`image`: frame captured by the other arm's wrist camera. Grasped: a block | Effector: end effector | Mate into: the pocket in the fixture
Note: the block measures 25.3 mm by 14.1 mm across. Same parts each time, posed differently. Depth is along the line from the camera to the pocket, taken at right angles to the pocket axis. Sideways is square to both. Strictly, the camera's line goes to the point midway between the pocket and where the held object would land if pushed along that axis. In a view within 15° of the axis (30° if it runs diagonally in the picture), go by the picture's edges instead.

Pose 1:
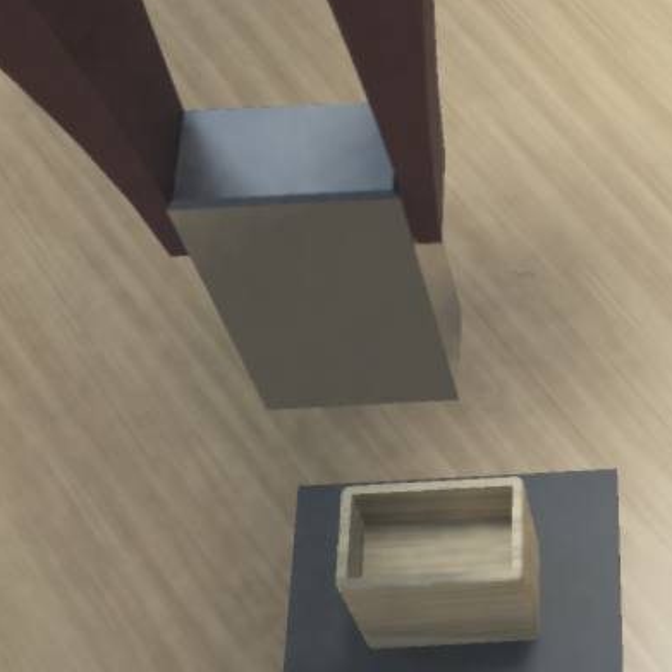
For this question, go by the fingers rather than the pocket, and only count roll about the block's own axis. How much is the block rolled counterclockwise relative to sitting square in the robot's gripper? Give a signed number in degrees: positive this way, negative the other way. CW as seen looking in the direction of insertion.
0.0
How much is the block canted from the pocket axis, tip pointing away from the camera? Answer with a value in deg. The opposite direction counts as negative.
0.0
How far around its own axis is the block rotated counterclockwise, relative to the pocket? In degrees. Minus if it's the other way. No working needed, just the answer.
0.0
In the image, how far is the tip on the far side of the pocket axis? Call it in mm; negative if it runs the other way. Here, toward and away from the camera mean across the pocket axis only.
0
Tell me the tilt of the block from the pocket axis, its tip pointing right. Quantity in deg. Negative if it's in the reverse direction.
0.0
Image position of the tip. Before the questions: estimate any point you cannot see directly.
(367, 363)
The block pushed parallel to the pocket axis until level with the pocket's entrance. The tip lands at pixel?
(430, 531)

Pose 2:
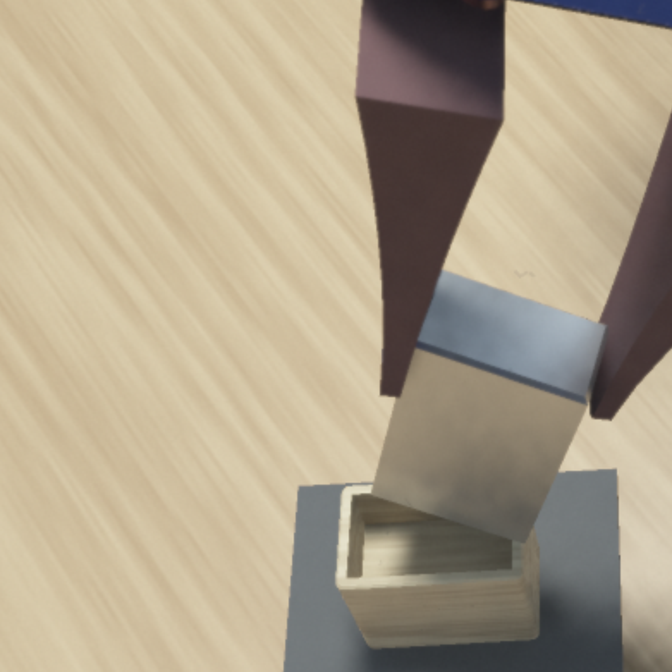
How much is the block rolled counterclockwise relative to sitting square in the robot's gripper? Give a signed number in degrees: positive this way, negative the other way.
-14.6
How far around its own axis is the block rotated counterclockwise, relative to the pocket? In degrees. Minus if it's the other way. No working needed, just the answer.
-14.6
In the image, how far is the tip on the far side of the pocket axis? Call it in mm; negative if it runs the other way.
3
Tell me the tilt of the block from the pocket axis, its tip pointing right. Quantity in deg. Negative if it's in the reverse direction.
-17.3
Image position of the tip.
(459, 484)
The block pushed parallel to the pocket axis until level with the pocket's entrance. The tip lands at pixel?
(465, 504)

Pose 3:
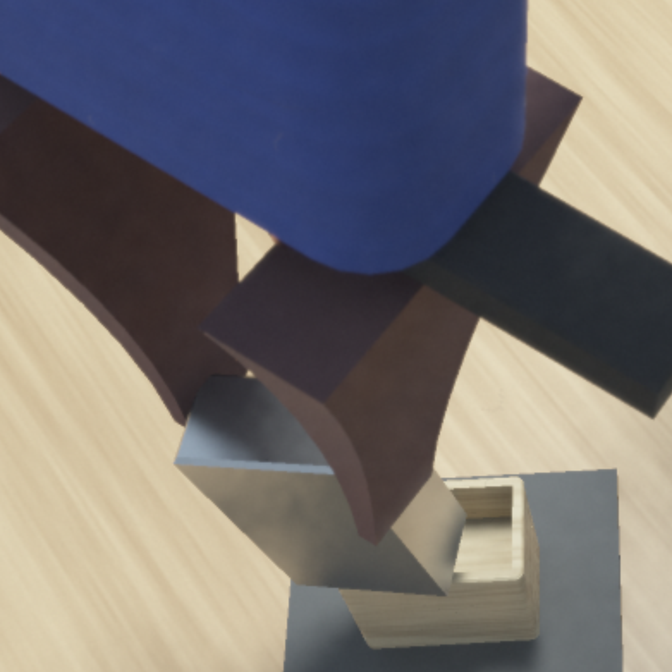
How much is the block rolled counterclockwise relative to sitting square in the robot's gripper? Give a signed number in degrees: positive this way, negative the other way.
23.4
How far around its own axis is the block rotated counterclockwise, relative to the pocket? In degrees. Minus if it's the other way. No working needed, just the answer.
-11.7
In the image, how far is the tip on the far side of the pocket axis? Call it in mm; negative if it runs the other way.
-2
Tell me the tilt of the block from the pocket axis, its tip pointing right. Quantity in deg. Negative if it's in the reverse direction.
8.5
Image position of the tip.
(383, 551)
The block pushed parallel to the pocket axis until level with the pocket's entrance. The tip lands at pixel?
(388, 561)

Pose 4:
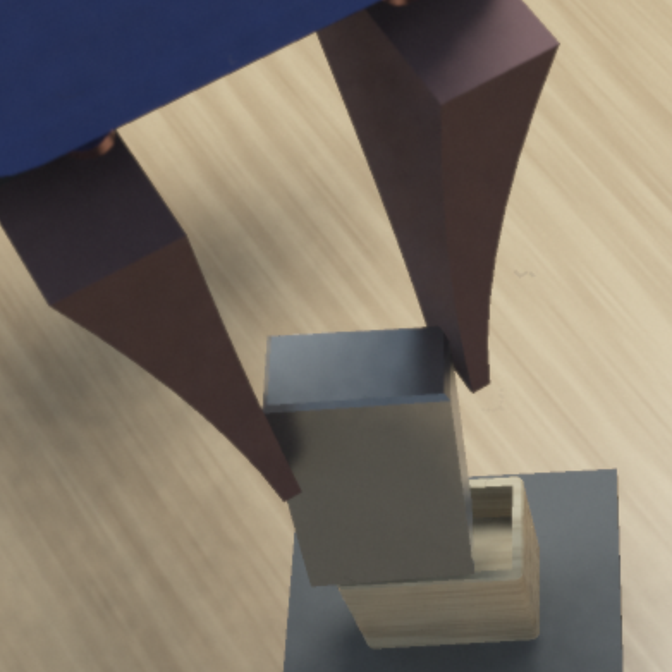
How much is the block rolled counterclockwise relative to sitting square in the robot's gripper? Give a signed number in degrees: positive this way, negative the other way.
-27.7
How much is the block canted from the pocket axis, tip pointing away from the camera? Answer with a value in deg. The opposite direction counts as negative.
-6.9
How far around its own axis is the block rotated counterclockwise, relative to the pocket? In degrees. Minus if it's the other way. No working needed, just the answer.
3.6
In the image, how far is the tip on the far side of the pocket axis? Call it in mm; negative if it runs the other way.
-1
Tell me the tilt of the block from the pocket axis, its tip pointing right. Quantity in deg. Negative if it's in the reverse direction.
-6.5
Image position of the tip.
(393, 546)
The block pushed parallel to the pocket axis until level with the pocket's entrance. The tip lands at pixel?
(396, 551)
